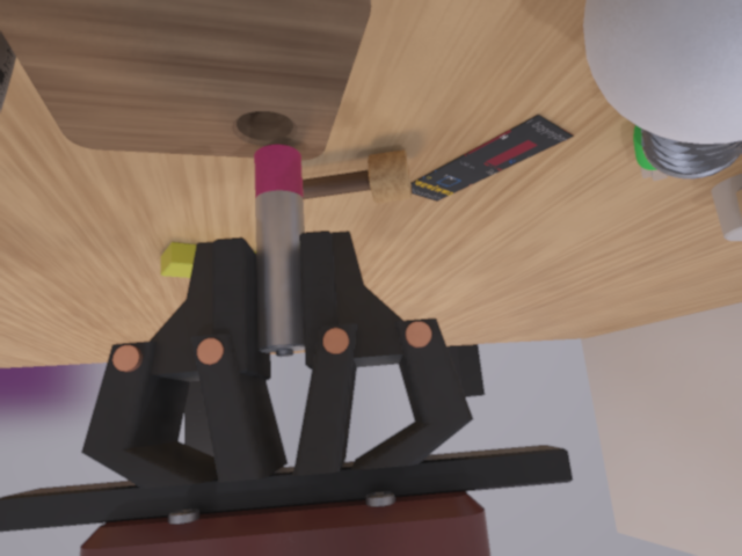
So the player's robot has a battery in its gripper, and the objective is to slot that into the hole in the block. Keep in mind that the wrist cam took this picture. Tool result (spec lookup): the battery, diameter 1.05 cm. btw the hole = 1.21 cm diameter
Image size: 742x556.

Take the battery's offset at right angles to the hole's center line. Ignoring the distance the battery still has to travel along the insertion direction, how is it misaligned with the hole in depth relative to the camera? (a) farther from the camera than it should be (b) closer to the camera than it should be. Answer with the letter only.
a

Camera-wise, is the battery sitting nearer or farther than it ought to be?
farther

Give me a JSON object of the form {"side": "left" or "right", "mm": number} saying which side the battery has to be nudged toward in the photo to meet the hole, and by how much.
{"side": "left", "mm": 3}

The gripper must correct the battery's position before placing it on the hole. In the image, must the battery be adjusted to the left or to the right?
To the left

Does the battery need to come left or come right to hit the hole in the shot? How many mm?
Left, 3 mm
